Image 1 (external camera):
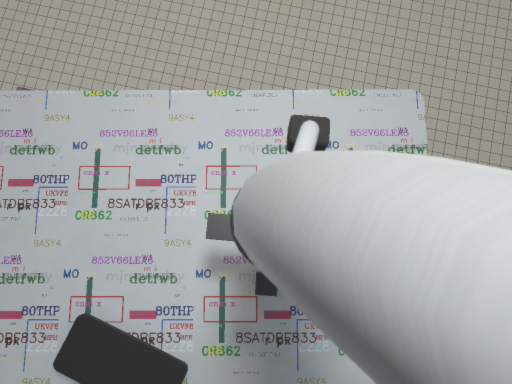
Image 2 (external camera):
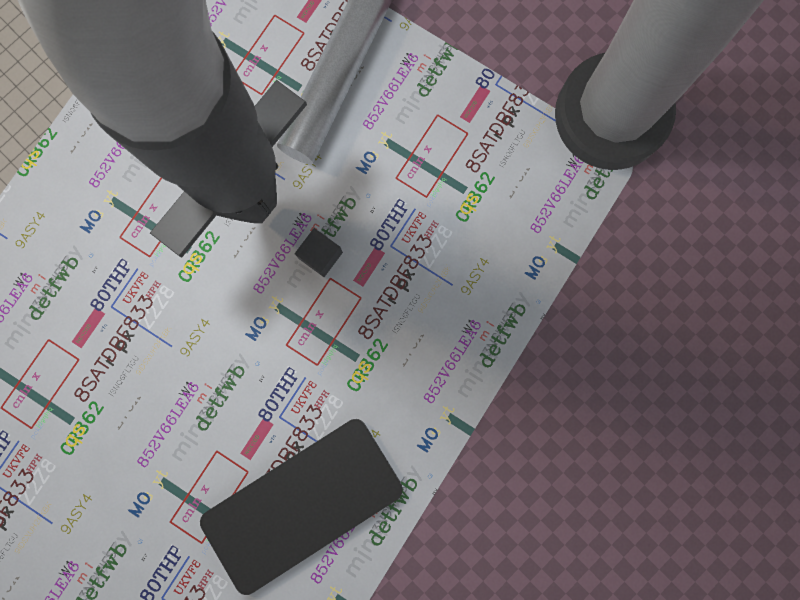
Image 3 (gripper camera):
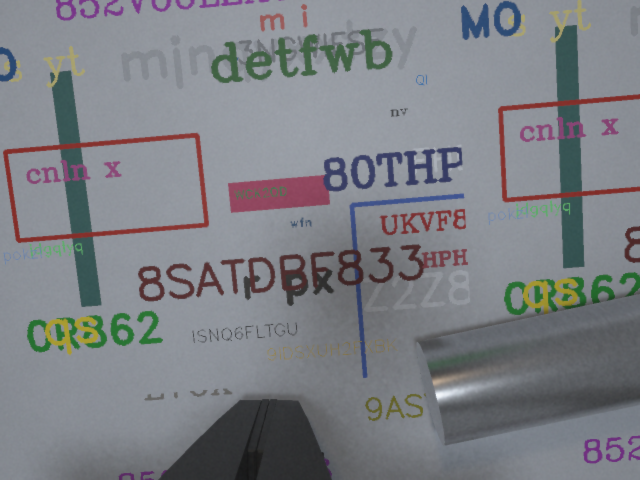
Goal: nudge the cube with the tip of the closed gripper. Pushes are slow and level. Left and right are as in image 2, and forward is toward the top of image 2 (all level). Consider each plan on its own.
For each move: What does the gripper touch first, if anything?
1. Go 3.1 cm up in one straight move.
Nothing
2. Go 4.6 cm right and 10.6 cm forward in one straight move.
The solid steel rod
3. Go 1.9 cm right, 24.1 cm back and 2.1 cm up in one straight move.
Nothing
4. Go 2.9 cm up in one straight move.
Nothing
